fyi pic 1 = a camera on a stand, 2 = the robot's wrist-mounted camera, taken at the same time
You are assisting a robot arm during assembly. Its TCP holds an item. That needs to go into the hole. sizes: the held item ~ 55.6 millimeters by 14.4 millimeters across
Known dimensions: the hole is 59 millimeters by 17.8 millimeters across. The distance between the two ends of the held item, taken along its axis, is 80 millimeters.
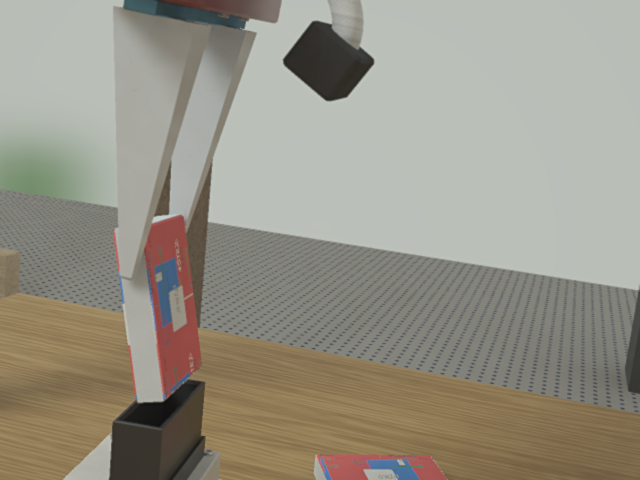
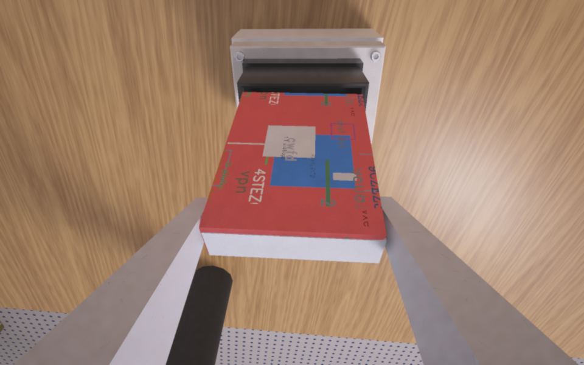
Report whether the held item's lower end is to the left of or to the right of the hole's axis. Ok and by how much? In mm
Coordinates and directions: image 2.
0 mm
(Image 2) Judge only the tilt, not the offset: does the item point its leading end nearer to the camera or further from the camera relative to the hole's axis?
Nearer
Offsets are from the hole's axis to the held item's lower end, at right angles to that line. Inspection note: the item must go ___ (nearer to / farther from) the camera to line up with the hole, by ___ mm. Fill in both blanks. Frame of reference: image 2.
Farther from, 4 mm
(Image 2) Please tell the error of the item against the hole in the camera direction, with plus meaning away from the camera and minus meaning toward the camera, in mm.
-4 mm
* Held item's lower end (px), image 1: (171, 383)
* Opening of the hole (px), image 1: (162, 399)
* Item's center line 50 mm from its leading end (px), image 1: (158, 283)
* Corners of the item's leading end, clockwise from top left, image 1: (138, 402), (177, 369), (200, 367), (163, 400)
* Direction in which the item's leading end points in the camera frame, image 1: [0.10, 0.99, 0.11]
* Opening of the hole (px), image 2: (302, 106)
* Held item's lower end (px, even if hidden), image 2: (302, 105)
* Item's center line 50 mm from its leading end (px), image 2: (296, 178)
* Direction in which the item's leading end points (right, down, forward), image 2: [0.06, -0.72, 0.69]
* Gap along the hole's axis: 9 mm
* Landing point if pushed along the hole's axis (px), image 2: (301, 99)
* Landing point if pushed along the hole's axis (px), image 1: (169, 400)
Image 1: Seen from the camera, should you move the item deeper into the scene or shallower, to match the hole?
Deeper
